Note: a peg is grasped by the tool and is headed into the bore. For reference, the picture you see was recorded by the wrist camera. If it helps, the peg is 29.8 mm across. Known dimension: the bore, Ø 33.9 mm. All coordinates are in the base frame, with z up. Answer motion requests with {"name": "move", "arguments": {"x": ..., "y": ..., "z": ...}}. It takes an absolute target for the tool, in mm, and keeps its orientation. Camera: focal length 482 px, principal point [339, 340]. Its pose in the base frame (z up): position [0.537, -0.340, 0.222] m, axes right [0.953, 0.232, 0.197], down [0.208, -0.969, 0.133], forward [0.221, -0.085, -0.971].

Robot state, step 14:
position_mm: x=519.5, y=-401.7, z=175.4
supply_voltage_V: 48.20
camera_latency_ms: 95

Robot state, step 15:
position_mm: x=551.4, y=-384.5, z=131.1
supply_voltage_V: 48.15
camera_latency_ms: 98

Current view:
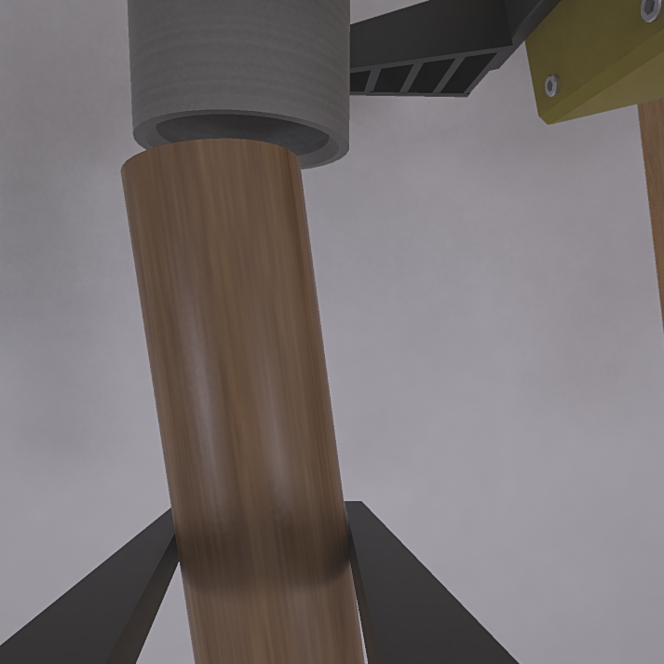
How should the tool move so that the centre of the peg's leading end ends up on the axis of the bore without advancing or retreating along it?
{"name": "move", "arguments": {"x": 556.9, "y": -383.6, "z": 116.4}}

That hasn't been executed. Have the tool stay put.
{"name": "move", "arguments": {"x": 551.4, "y": -384.5, "z": 131.1}}
